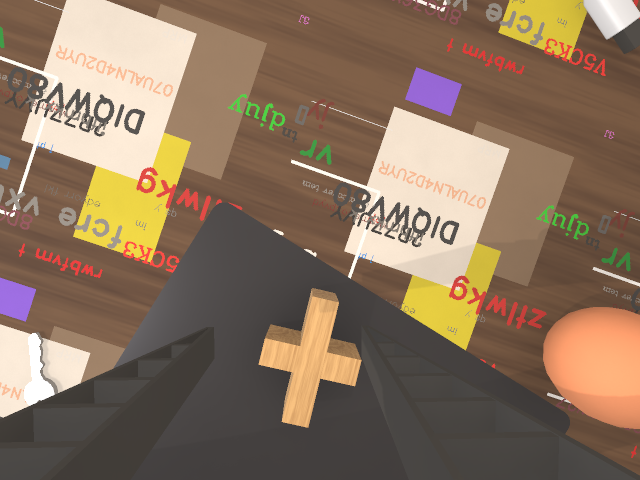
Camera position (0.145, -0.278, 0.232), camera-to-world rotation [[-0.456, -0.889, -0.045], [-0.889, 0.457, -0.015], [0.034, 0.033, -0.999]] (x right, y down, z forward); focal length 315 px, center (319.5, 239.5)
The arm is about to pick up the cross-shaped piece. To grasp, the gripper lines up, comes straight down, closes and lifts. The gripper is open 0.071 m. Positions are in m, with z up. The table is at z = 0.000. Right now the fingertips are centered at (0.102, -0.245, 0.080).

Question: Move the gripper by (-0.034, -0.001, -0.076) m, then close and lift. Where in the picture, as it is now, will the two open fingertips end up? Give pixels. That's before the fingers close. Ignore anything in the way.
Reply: (269, 346) and (366, 345)

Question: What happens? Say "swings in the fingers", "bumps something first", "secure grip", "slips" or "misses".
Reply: bumps something first
